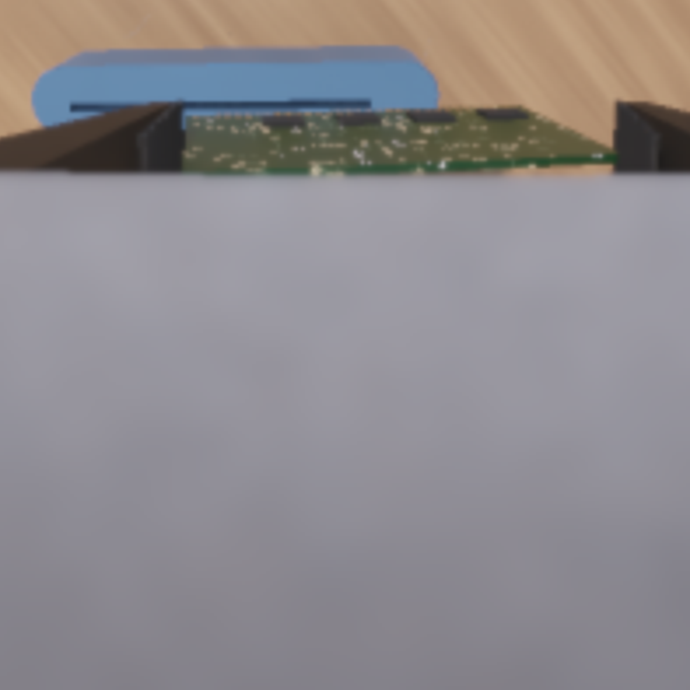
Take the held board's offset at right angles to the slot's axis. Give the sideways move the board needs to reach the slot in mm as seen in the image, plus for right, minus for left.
-29.8 mm

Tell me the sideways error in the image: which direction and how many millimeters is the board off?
Right, 29.8 mm

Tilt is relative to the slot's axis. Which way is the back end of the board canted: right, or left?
It's canted right.

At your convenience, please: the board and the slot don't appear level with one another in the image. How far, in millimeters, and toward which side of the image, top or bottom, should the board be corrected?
Toward the bottom, 2.4 mm
